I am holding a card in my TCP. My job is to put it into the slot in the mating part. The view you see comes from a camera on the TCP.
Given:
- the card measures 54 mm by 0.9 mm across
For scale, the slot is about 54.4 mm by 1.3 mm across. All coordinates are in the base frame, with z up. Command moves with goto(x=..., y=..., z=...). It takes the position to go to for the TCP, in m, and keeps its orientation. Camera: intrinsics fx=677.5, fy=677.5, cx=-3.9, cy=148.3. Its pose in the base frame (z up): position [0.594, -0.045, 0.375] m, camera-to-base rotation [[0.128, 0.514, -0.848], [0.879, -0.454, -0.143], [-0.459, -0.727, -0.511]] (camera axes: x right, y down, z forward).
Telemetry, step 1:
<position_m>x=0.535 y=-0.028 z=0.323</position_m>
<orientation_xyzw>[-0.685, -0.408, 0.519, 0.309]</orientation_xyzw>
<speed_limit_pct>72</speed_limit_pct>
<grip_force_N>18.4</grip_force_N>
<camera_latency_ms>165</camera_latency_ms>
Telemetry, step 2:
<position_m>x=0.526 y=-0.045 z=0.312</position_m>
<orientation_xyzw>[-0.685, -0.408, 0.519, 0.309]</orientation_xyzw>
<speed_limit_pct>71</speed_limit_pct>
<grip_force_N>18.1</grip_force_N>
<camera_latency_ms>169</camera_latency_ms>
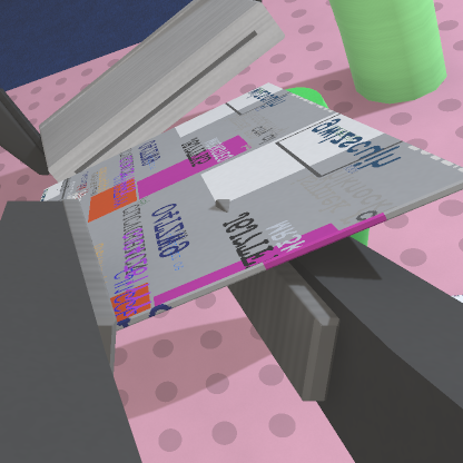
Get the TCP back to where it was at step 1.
goto(x=0.535, y=-0.028, z=0.323)
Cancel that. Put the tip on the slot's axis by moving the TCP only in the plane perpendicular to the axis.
goto(x=0.526, y=-0.038, z=0.313)
